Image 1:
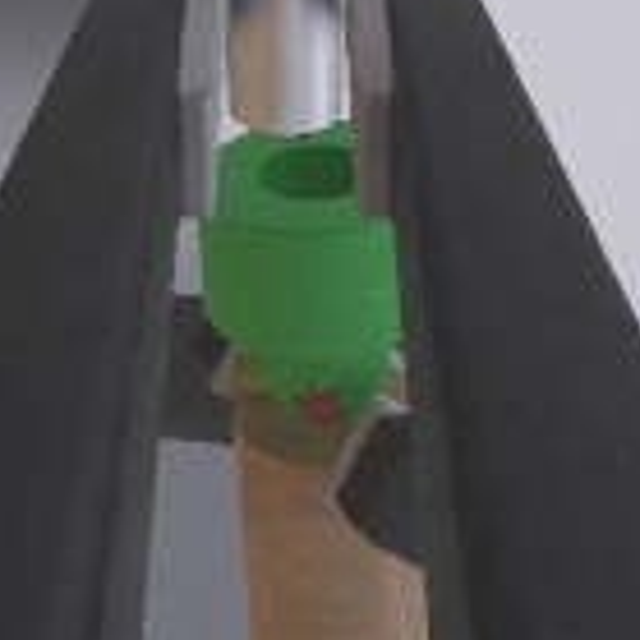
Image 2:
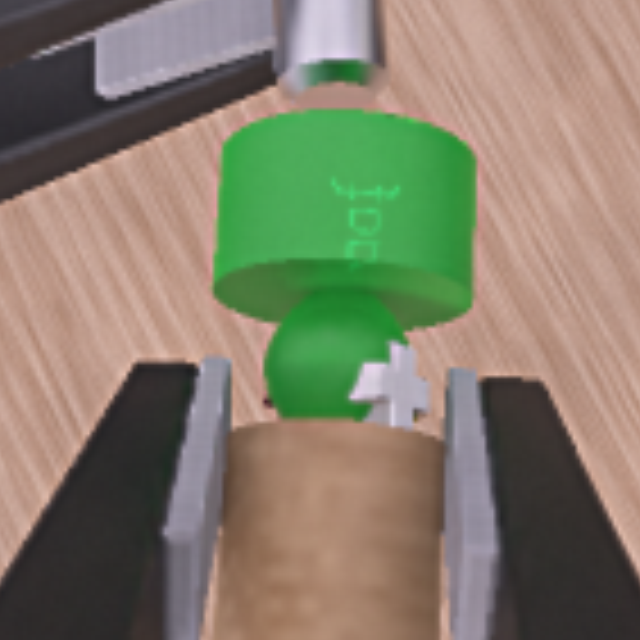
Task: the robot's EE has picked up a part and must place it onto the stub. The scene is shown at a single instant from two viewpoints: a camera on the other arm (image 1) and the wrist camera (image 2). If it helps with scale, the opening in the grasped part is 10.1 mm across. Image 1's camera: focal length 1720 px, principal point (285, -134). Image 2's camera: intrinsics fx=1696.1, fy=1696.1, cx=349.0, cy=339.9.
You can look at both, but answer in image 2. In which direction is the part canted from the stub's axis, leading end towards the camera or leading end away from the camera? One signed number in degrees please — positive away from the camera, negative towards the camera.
0
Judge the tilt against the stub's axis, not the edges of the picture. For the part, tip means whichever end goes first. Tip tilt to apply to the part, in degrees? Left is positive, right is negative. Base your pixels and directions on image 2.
+6°
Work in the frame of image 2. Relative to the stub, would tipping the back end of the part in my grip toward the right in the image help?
Yes
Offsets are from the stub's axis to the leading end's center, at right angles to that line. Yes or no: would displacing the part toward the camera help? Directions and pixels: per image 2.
No
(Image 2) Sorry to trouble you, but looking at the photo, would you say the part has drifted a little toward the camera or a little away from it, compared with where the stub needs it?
toward
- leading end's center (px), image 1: (315, 171)
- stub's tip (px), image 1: (285, 119)
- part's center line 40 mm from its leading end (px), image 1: (335, 554)
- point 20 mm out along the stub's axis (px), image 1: (285, 315)
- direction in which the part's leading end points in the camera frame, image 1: [-0.05, -0.95, -0.31]
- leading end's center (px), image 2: (349, 157)
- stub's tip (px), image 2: (334, 98)
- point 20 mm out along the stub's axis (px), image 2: (348, 326)
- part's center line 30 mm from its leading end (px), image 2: (332, 522)
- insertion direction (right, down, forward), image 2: [-0.06, -0.96, 0.26]
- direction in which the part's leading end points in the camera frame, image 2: [0.04, -0.96, 0.26]
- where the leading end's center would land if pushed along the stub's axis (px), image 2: (344, 81)
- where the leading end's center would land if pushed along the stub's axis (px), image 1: (315, 104)
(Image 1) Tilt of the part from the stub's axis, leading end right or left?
left
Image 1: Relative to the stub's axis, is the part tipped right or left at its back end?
right
